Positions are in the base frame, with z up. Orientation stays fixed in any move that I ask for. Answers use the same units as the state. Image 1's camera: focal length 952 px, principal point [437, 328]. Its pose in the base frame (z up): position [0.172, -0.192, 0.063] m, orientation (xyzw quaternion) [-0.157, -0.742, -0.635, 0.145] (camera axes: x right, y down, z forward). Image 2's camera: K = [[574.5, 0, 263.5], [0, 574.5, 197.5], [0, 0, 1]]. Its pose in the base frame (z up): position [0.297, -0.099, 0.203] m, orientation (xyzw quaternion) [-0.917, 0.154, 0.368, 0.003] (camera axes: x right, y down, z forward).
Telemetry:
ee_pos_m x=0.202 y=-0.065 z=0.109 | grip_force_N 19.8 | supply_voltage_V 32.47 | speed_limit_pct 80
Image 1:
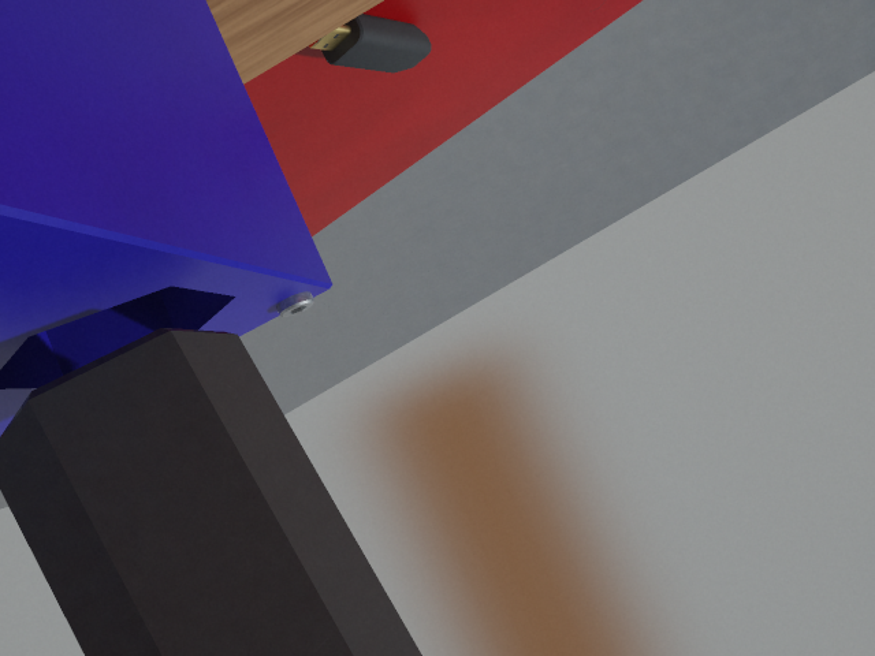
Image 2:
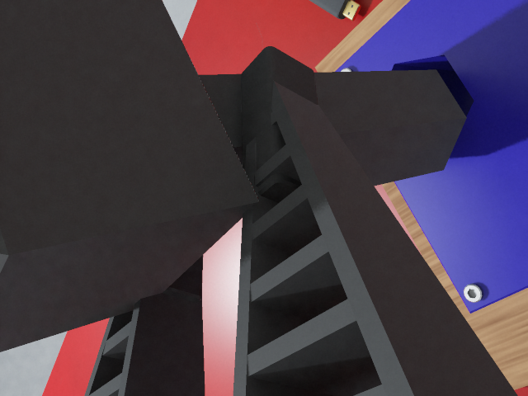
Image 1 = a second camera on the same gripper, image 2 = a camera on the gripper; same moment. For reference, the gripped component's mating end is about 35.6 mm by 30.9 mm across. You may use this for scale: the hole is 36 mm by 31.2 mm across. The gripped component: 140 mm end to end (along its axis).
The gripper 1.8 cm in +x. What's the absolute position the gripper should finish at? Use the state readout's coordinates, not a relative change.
x=0.220 y=-0.065 z=0.109

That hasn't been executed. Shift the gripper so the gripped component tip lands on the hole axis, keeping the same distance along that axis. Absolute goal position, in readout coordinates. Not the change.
x=0.201 y=-0.059 z=0.109
